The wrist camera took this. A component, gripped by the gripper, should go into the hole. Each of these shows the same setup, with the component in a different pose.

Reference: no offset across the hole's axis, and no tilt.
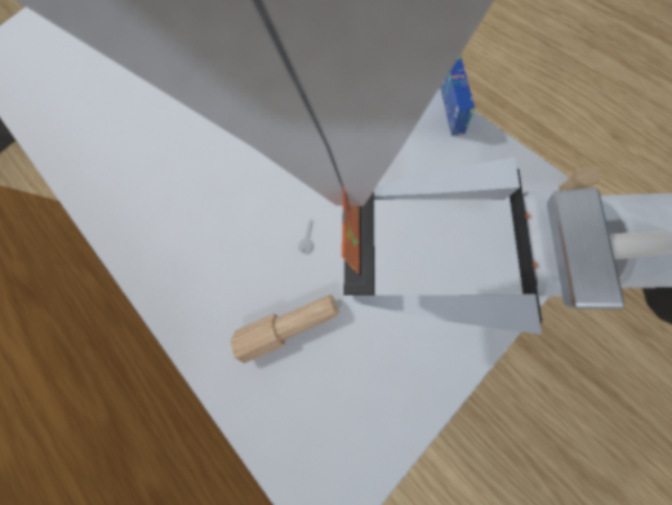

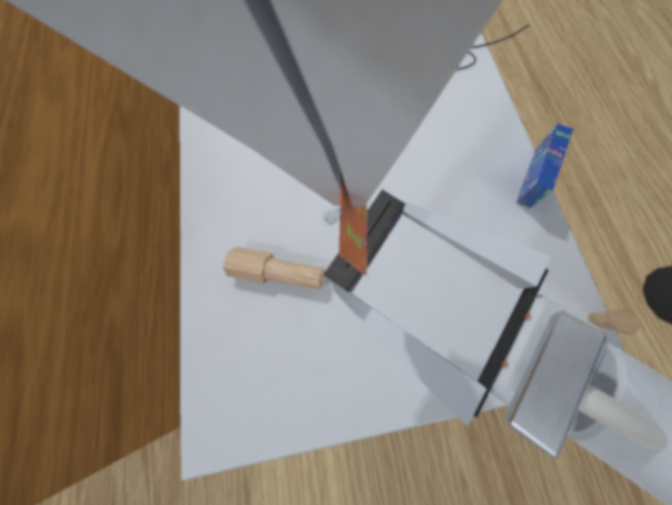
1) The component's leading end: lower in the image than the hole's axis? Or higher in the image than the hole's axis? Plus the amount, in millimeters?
lower, 2.6 mm

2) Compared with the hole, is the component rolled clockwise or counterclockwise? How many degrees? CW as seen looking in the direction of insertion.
counterclockwise, 34°

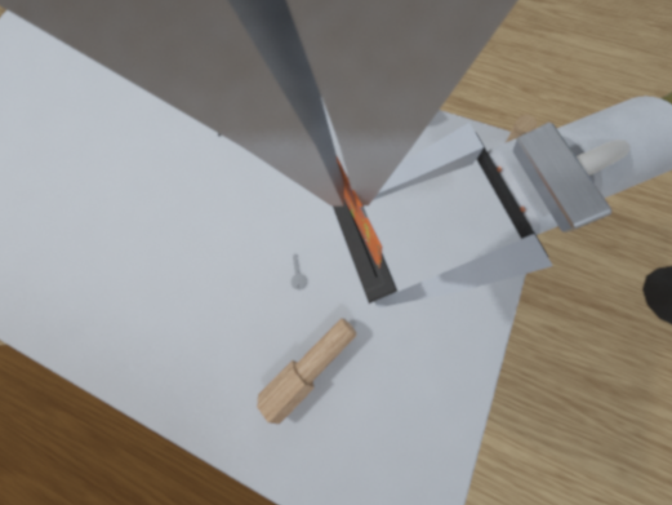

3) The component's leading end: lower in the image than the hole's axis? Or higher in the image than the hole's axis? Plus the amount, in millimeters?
higher, 2.3 mm

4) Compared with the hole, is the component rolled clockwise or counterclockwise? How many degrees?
counterclockwise, 4°

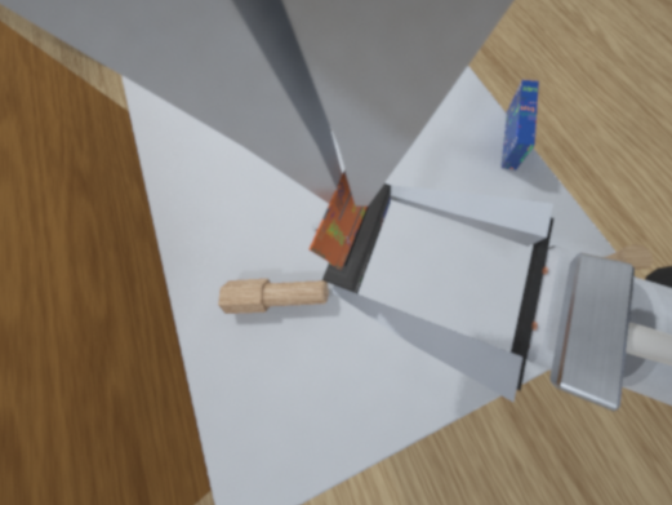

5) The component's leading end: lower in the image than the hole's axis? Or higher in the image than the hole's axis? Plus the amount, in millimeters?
lower, 3.2 mm

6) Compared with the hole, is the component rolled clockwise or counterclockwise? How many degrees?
clockwise, 2°
